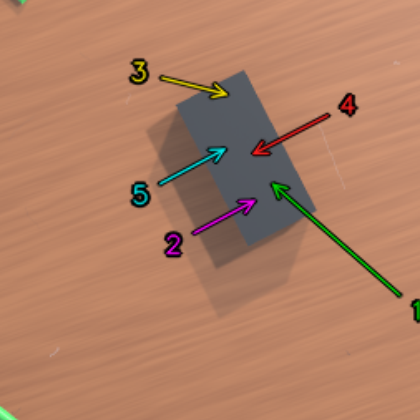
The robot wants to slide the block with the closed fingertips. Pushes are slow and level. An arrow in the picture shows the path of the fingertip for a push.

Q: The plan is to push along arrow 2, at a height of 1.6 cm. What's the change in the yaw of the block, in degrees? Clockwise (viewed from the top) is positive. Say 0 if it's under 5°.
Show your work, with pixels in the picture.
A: The push goes from [193, 233] to [253, 201].
In the picture, it goes mostly right.
The center of mass is at [246, 157].
The push's line passes below the center of mass.
Pushing right, below the center of mass, turns it counterclockwise.
Answer: -22
